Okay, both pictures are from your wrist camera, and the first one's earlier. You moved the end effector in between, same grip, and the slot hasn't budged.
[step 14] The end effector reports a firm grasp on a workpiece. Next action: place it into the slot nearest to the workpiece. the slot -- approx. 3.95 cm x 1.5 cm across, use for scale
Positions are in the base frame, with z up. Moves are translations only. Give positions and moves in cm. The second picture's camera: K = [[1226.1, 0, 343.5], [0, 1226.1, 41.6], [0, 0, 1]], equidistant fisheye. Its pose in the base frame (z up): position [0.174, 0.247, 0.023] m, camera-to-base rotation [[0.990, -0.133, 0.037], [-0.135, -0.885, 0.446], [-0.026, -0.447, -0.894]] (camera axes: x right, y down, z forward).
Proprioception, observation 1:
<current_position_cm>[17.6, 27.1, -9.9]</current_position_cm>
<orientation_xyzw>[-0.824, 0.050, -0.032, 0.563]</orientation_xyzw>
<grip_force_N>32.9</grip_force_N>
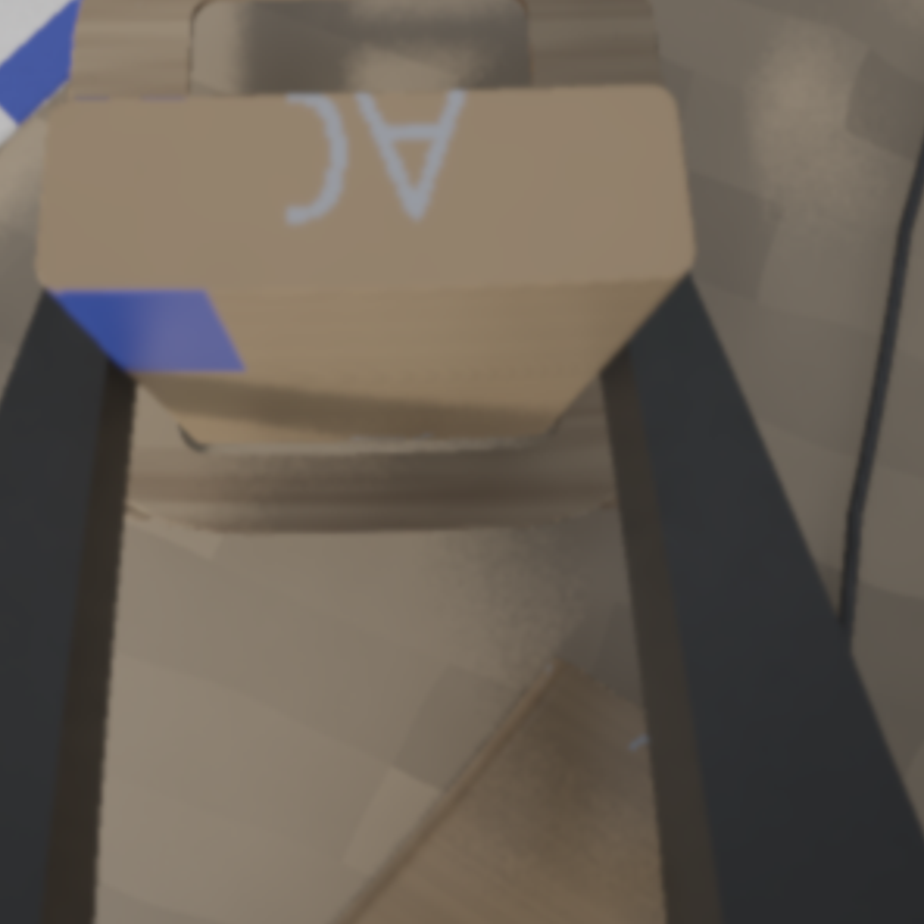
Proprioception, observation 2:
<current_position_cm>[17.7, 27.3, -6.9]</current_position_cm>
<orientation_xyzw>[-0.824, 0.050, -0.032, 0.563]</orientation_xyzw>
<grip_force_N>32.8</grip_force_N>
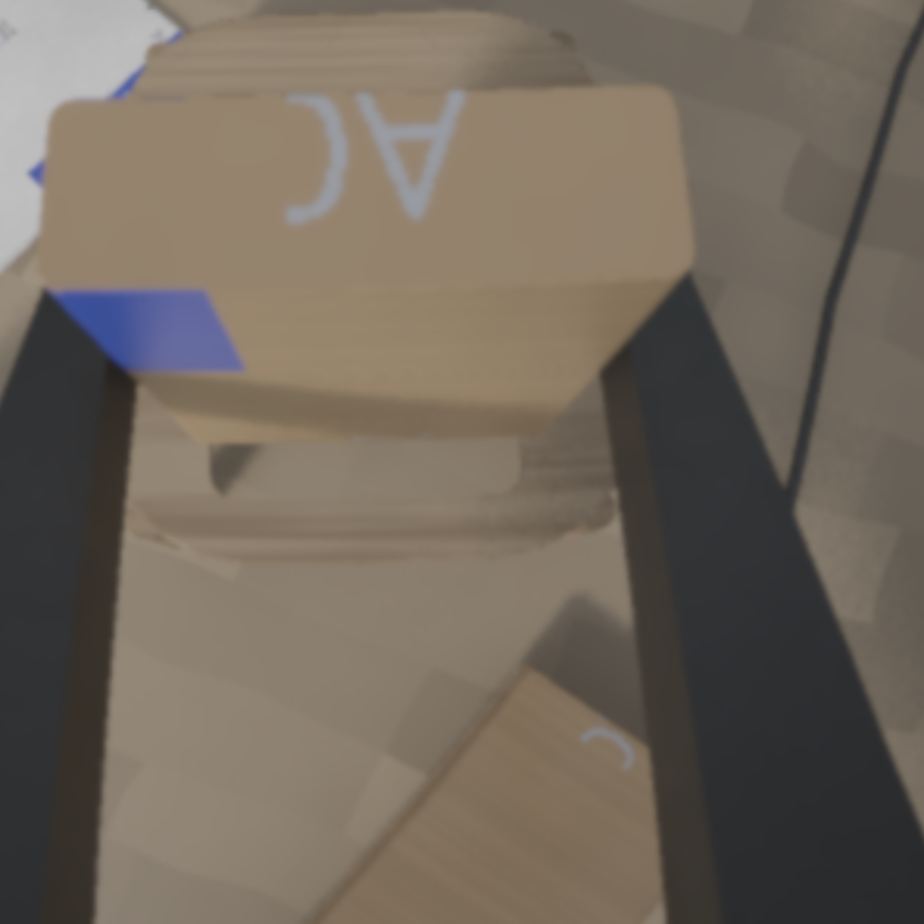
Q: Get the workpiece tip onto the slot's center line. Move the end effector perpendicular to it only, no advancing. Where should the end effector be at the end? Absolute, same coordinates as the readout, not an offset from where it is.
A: [17.6, 27.2, -6.9]
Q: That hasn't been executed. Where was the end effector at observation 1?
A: [17.6, 27.1, -9.9]
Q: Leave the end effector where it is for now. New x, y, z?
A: [17.7, 27.3, -6.9]
